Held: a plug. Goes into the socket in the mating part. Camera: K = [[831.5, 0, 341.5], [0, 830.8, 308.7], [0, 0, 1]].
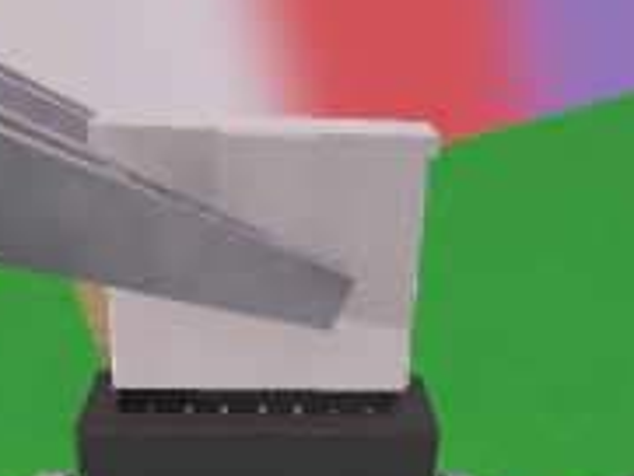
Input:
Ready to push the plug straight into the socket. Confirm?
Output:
Yes. It's lined up and straight, so guide it straight in.
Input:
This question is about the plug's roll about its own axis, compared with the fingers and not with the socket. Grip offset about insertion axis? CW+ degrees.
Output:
+11°
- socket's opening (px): [261, 398]
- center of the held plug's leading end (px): [262, 376]
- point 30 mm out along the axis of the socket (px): [267, 139]
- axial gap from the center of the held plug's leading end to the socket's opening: 3 mm
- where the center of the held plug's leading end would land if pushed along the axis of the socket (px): [262, 398]
